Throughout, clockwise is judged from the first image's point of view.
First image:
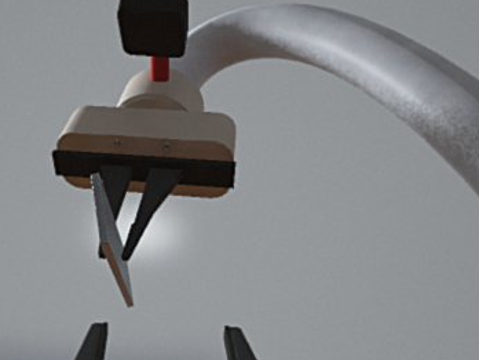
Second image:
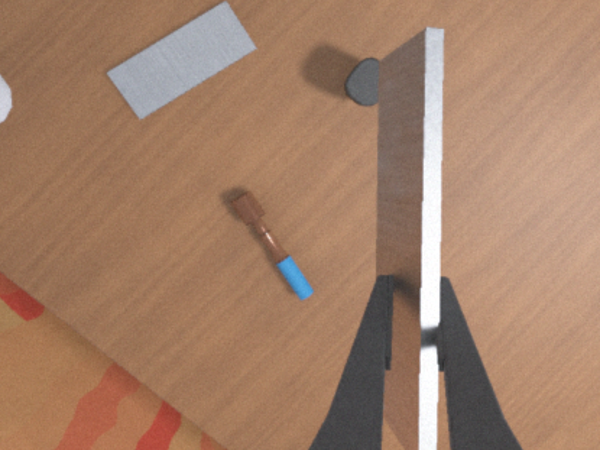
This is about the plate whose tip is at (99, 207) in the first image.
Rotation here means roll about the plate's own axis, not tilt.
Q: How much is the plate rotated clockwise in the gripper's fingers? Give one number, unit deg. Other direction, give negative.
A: -18

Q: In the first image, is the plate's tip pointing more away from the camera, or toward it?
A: Toward
